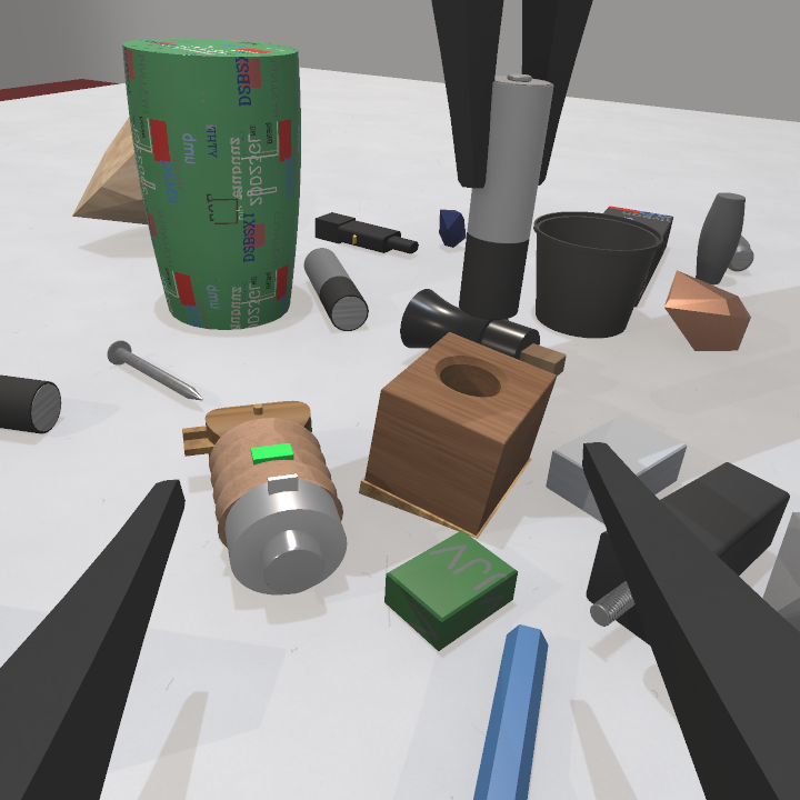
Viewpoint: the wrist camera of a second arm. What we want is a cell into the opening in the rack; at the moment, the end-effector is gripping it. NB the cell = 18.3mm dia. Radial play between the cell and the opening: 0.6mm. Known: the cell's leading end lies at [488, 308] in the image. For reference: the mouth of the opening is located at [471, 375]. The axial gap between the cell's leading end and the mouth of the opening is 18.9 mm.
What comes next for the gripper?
Tilt the cell's rear end 6° right and 3° towards the camera, pivoting on its tip. Move the cell 9.5 mm towards the camera. Then push it straight in.

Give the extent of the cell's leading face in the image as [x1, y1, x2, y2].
[458, 297, 517, 320]

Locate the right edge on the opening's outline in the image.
[502, 383]

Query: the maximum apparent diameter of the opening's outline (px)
62

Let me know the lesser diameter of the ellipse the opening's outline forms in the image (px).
31

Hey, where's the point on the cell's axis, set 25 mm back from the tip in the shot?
[498, 229]

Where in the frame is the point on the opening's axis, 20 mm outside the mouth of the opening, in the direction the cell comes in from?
[486, 319]

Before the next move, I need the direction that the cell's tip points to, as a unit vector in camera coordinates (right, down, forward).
[-0.07, 0.86, 0.50]

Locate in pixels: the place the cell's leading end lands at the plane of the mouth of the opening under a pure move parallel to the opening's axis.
[474, 360]
